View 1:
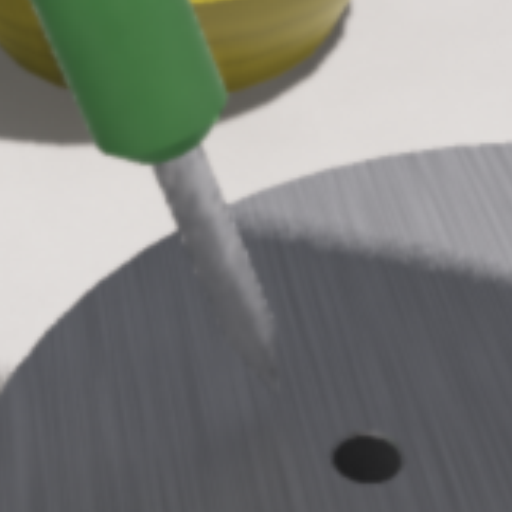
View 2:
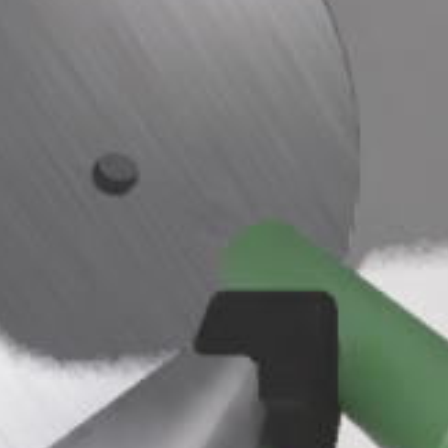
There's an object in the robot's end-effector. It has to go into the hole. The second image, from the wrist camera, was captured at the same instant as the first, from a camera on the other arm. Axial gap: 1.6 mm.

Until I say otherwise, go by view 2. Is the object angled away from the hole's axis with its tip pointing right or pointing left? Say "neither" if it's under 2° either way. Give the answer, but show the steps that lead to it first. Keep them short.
Tip at (185,199)
50 mm back along its center line: (368,354)
If it were straight, that would be at (160,374)
The difference has a component of 200.9 px right
At about 11.42 px/mm, that's 200.9 / 11.42 = 17.6 mm
Its tail end leans asin(17.6 / 50) = 21° that way, so its tip points left
Answer: left
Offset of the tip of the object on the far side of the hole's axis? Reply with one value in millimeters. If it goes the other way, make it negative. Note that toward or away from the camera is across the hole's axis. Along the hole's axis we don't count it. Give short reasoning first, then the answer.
View 2: tip at (185,199), hole at (114,176)
View 1: tip at (276,391), hole at (367,456)
Let g be the gap along the axis, d the offset away from view 2's camera, and s the offset to the right in view 2
s ≈ 9.0 mm
In view 2 it looks 0.2 mm out along the axis: 0.29 g + 0.95 d - 0.1 s = 0.2
In view 1 it looks 4.7 mm out along the axis: 0.71 g + 0.62 d + 0.35 s = 4.7
Solving: g = 1.6 mm, d = 0.7 mm
Answer: 0.7
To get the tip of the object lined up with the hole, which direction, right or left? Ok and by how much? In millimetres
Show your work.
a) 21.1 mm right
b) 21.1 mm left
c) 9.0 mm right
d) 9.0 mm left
Tip at (185,199), hole at (114,176)
Gap along the axis ≈ 1.6 mm
Pushed straight in, it lands at (185,195)
Its miss has a component of 73.9 px right
Scale that way ≈ 8.2 px/mm
Offset = 73.9 / 8.2 = 9.0 mm
Answer: d
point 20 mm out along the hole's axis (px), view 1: (378,256)
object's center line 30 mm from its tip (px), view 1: (139,69)
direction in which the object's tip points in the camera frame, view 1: [0.36, 0.82, 0.45]
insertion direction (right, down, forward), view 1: [0.03, 0.79, 0.62]
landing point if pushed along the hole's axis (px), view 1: (275,406)
